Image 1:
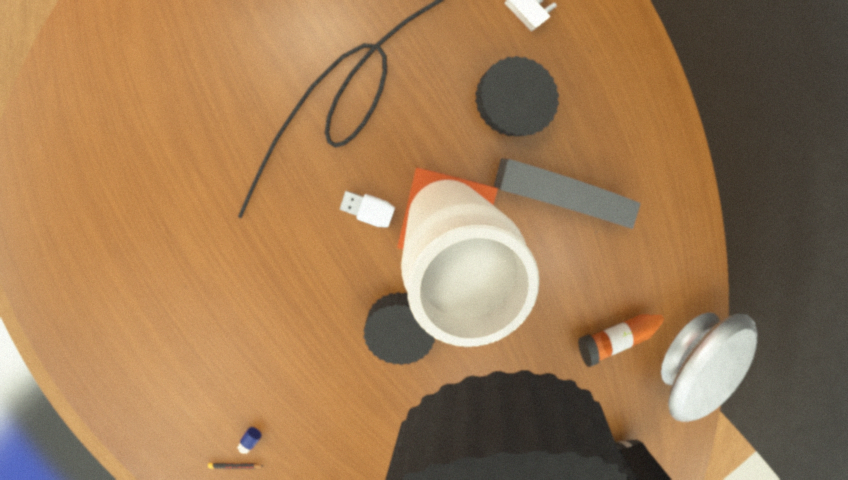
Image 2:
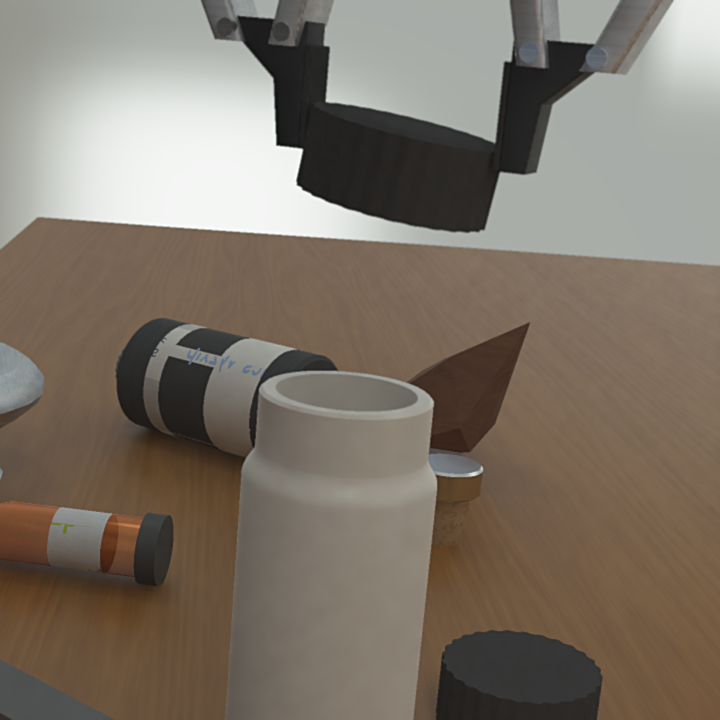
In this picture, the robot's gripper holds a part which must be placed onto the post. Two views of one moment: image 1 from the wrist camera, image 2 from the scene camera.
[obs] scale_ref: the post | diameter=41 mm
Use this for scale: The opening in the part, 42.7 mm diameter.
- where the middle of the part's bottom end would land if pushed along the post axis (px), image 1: (475,346)
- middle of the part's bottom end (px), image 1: (502,447)
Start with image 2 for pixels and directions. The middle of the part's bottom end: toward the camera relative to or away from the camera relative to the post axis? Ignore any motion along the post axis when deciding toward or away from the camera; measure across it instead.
away
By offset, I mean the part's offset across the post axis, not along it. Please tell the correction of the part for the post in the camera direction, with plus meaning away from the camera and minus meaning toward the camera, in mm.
-19 mm
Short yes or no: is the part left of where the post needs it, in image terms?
No
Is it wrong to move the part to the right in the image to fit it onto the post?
Yes
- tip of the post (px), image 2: (346,391)
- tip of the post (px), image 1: (475,291)
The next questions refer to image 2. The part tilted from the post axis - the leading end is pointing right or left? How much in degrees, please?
left, 8°
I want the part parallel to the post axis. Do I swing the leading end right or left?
right
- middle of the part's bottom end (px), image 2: (390,204)
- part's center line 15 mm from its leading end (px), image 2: (405,143)
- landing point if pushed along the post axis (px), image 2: (375,375)
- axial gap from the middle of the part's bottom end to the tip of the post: 43 mm
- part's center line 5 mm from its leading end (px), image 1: (503,464)
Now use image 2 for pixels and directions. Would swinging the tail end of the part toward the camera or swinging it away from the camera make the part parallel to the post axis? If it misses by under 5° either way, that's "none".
none
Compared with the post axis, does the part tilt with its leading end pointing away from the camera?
yes
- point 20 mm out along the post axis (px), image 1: (488,325)
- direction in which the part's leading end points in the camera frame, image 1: [0.14, -0.28, 0.95]
